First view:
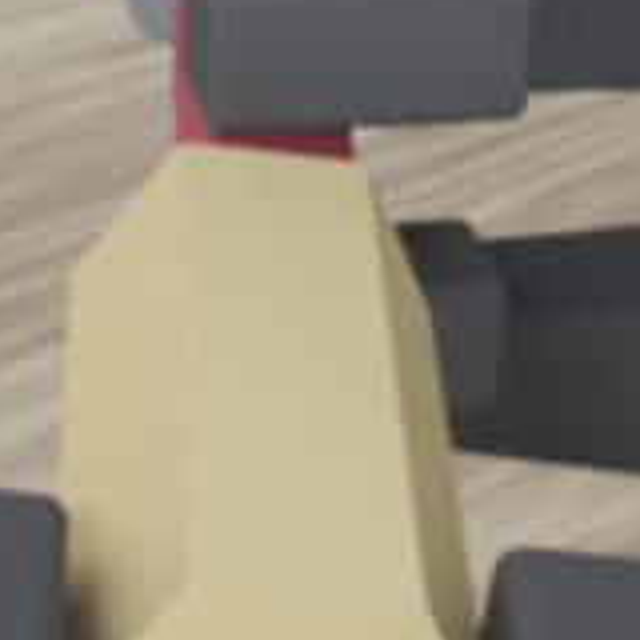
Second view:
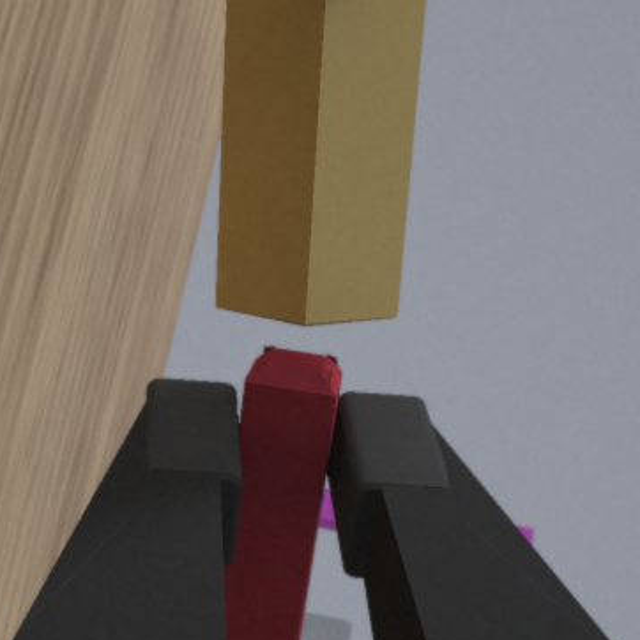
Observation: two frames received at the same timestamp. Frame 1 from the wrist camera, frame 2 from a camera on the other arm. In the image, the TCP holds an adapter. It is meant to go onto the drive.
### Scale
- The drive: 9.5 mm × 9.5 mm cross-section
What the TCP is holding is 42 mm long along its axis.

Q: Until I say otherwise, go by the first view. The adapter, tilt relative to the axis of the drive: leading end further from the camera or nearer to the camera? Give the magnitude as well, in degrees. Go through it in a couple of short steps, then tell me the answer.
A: If it were straight, the adapter would be seen about 26° from end-on
It's seen about 30° from end-on
Its tail end leans 30 - 26 = 4° further from the camera, so its leading end points nearer to the camera
So: 4 degrees nearer
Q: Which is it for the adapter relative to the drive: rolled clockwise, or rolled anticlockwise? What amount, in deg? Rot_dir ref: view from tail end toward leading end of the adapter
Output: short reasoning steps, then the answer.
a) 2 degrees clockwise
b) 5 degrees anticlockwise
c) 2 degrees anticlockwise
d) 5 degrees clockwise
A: Across its leading end, its midline runs from [82, 272] to [417, 309]
Matched to the drive, that would run from [84, 260] to [414, 320]
So it's rolled about 5° anticlockwise
So: b
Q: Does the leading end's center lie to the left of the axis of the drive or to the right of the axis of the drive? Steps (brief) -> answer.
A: Leading end at [250, 290], drive at [269, 253]
Gap along the axis ≈ 5.8 mm
Pushed straight on, it lands at [247, 248]
Its miss has a component of 21.7 px to the left
Scale that way ≈ 16.84 px/mm
Offset = 21.7 / 16.84 = 1.3 mm
So: Left
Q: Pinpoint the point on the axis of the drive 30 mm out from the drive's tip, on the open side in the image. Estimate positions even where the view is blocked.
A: [292, 504]
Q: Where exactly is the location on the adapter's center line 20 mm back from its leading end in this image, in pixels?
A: [261, 485]
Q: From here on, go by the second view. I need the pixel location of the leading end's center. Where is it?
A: [306, 301]
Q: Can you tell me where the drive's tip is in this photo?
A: [297, 358]
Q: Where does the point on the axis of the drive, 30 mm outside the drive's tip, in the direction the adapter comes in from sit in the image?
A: [340, 57]
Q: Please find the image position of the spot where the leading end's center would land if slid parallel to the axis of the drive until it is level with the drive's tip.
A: [298, 354]
